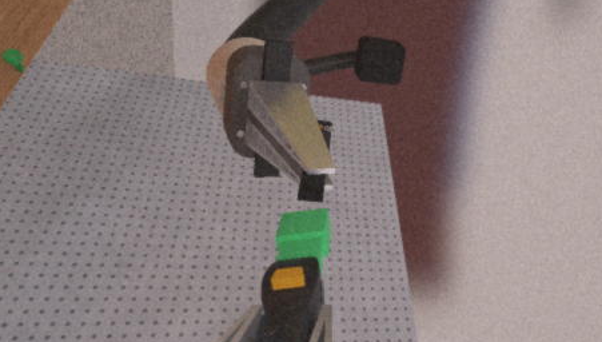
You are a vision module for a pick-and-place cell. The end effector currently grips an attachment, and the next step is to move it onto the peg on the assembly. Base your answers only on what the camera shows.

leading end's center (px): (306, 222)
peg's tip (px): (310, 196)
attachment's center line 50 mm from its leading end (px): (292, 304)
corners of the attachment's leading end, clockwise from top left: (281, 212), (327, 207), (331, 231), (286, 236)
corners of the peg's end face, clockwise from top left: (298, 190), (323, 193), (322, 202), (297, 200)
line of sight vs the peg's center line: 27°
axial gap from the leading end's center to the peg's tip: 0.0298 m
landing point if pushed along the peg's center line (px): (311, 189)
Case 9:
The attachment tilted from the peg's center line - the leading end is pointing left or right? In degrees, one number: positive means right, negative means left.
1
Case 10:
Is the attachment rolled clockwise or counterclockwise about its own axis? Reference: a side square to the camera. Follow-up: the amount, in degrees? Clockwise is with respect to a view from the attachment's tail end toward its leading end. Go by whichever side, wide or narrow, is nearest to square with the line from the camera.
counterclockwise, 16°
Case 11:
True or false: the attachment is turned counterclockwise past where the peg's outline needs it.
True
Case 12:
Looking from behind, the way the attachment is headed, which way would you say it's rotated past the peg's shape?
Counterclockwise.
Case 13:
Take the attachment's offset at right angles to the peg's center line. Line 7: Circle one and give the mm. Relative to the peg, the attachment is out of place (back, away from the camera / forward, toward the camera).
Forward, toward the camera, 3.8 mm
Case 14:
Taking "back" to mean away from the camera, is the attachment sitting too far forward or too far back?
too far forward
